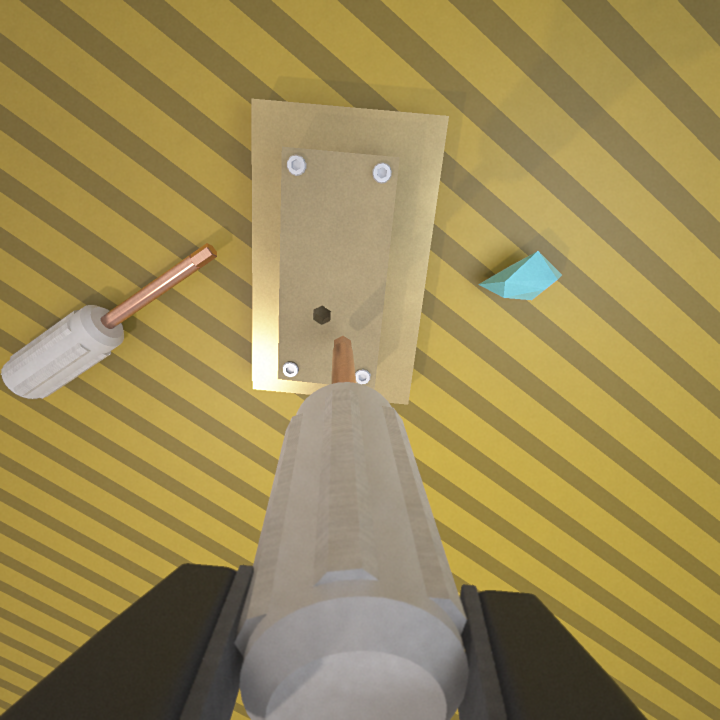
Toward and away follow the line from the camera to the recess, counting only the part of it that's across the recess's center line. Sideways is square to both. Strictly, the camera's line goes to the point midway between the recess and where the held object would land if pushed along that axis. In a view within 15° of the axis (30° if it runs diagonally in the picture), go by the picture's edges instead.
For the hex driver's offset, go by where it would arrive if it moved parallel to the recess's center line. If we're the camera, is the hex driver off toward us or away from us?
away from us
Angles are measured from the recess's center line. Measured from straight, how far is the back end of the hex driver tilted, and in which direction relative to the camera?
5°, toward the camera
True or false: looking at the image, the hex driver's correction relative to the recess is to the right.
False
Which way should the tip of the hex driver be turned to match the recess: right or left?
Right
